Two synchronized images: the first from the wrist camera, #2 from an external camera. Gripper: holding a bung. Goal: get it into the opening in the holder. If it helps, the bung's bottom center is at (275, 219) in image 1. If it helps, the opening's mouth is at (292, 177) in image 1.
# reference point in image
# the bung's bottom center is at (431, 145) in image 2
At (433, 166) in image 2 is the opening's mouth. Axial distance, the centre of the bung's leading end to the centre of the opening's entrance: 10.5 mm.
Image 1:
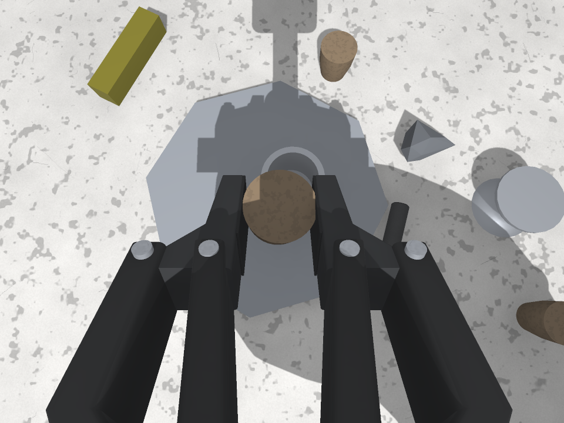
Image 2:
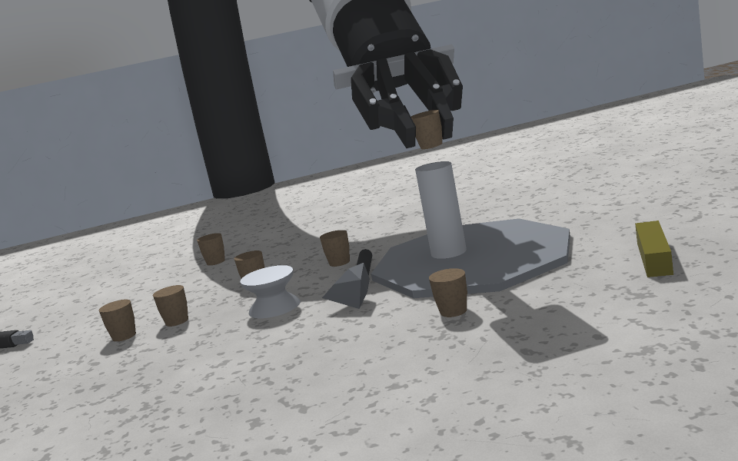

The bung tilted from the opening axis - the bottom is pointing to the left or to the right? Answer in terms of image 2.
Right

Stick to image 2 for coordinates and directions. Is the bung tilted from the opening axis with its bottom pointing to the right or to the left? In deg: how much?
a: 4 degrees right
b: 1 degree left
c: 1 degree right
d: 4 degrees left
a

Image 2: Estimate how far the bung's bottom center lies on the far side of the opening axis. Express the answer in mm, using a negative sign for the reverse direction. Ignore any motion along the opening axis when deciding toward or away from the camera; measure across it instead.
19.2
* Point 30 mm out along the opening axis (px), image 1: (297, 148)
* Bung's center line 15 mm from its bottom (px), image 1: (278, 210)
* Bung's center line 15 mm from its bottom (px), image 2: (426, 125)
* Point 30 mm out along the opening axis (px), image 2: (425, 122)
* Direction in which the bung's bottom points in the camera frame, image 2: [0.26, 0.92, 0.28]
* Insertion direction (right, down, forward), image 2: [0.20, 0.94, 0.26]
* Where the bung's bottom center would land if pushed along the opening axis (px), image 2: (434, 160)
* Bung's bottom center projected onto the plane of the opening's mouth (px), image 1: (275, 223)
